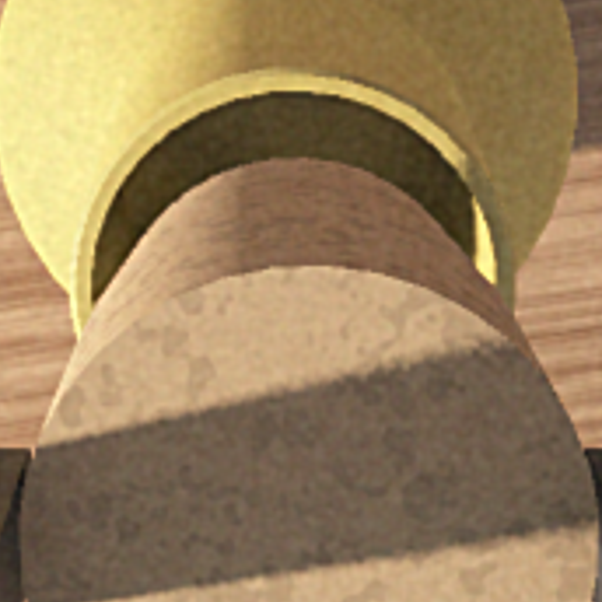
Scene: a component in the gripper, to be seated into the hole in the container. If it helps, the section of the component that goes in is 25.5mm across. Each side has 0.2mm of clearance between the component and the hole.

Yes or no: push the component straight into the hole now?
Yes. It's lined up and straight, so guide it straight in.
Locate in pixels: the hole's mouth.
[293, 288]
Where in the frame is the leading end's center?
[295, 334]
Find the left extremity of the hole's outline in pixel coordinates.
[91, 297]
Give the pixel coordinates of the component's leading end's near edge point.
[286, 158]
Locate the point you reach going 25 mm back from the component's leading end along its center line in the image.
[306, 503]
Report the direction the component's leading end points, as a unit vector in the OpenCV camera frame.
[0.00, -0.18, 0.98]
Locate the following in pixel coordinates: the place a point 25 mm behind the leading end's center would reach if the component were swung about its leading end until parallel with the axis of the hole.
[303, 505]
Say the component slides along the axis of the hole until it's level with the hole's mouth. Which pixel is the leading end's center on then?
[293, 286]
